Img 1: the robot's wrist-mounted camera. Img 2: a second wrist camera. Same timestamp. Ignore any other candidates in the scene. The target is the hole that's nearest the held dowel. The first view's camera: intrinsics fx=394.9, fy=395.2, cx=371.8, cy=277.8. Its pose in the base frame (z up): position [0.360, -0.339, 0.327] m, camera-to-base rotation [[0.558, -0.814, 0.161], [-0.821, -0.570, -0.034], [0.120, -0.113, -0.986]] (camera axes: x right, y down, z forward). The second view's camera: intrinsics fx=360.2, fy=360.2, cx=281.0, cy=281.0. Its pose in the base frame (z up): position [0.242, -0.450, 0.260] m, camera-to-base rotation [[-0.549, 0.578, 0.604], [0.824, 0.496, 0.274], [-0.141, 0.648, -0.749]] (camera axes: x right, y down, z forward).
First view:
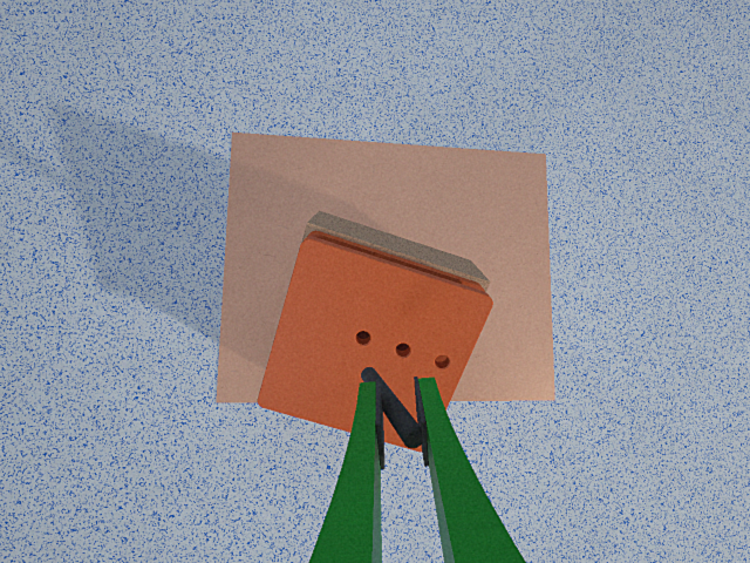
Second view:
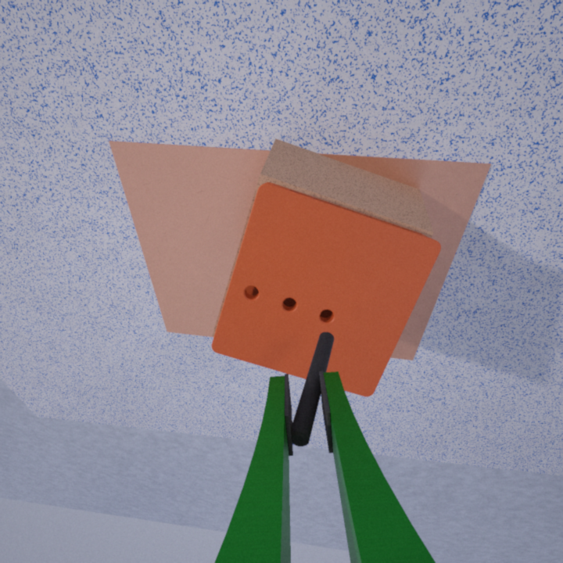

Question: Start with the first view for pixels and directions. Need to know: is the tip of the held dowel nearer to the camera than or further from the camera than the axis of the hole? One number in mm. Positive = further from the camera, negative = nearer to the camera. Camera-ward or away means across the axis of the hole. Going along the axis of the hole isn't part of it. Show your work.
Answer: The first view: tip at (368, 374), hole at (362, 338)
The second view: tip at (327, 336), hole at (326, 316)
Let g be the gap along the axis, d the offset away from the first view's camera, and s the offset to the right in the first view
s ≈ 3.7 mm
In the first view it looks 16.2 mm out along the axis: 0.44 g + 0.9 d - 0.02 s = 16.2
In the second view it looks 9.7 mm out along the axis: 0.4 g - 0.86 d - 0.31 s = 9.7
Solving: g = 32.2 mm, d = 2.4 mm
Final answer: 2.4
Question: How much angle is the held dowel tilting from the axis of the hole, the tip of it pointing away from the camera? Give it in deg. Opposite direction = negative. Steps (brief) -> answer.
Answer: Tip at (368, 374)
50 mm back along its center line: (403, 422)
If it were straight, that would be at (365, 450)
The difference has a component of 25.1 px nearer to the camera
At about 2.44 px/mm, that's 25.1 / 2.44 = 10.3 mm
Its rear end leans asin(10.3 / 50) = 12° that way, so its tip points further from the camera
Final answer: 12
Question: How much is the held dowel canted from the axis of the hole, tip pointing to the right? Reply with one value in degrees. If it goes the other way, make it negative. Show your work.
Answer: Tip at (368, 374)
50 mm back along its center line: (403, 422)
If it were straight, that would be at (365, 450)
The difference has a component of 36.1 px to the right
At about 2.91 px/mm, that's 36.1 / 2.91 = 12.4 mm
Its rear end leans asin(12.4 / 50) = 14° that way, so its tip points to the left
Final answer: -14
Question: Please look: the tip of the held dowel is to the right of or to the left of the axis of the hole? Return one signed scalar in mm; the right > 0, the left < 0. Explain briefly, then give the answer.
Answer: Tip at (368, 374), hole at (362, 338)
Gap along the axis ≈ 32.3 mm
Pushed straight in, it lands at (369, 342)
Its miss has a component of 6.8 px to the right
Scale that way ≈ 1.84 px/mm
Offset = 6.8 / 1.84 = 3.7 mm
Final answer: 3.7
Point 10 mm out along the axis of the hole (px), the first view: (362, 346)
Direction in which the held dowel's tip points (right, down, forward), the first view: [-0.25, -0.10, 0.96]
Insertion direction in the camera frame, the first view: [0.01, -0.29, 0.96]
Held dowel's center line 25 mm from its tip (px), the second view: (317, 370)
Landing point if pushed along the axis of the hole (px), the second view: (320, 312)
